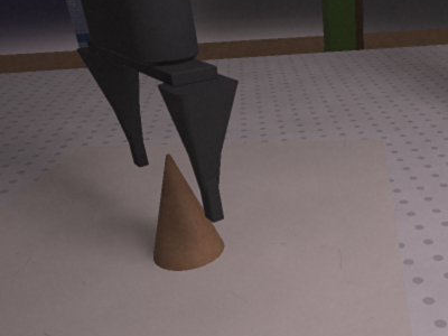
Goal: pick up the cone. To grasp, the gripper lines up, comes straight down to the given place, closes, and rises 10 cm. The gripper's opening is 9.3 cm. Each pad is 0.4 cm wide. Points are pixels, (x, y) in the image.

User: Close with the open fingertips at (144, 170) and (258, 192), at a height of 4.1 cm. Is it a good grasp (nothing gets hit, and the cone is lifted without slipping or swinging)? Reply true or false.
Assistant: false
